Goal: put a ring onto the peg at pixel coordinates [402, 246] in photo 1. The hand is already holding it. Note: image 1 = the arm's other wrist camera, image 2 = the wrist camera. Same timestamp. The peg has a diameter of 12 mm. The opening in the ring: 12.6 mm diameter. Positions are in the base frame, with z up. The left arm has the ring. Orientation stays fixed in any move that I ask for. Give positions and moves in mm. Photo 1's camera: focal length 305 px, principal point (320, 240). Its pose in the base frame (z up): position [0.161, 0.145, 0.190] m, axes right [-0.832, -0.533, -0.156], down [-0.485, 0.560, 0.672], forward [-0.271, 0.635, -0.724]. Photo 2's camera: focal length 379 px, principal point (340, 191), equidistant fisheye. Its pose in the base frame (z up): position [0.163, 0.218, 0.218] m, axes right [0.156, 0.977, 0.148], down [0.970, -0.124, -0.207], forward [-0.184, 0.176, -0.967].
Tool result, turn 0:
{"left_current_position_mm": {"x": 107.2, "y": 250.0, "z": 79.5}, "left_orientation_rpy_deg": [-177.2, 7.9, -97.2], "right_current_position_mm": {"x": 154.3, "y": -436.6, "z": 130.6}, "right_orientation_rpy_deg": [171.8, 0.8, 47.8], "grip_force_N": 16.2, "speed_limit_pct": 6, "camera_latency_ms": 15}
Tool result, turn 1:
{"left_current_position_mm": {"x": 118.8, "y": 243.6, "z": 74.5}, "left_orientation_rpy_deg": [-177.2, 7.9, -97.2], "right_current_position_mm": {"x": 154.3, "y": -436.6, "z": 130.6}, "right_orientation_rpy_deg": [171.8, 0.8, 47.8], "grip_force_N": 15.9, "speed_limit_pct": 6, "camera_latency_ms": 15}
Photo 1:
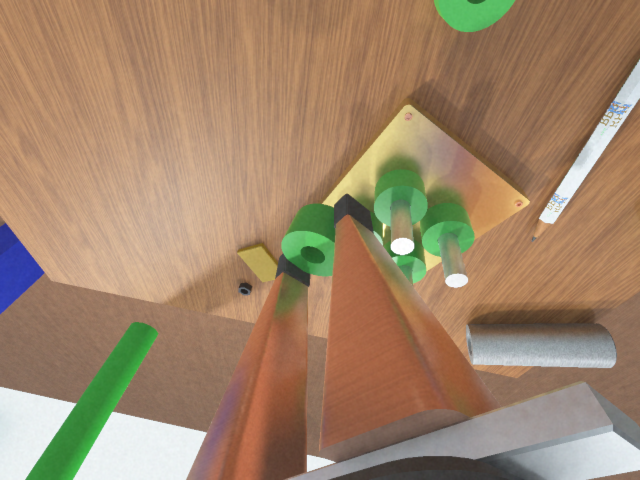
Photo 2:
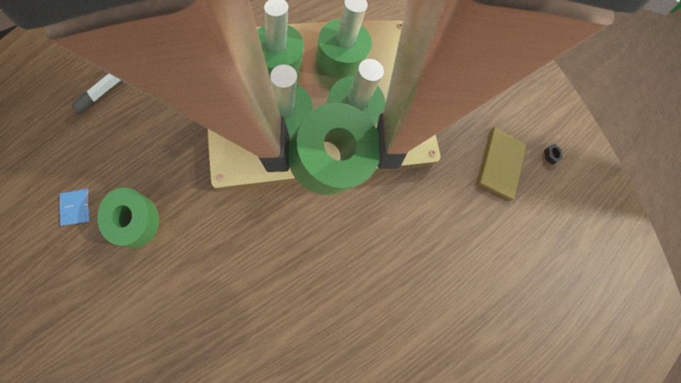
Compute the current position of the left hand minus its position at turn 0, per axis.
{"x": 11.6, "y": -6.4, "z": -5.0}
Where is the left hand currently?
{"x": 118.8, "y": 243.6, "z": 74.5}
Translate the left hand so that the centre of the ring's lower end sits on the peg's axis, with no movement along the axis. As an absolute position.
{"x": 77.2, "y": 230.8, "z": 74.5}
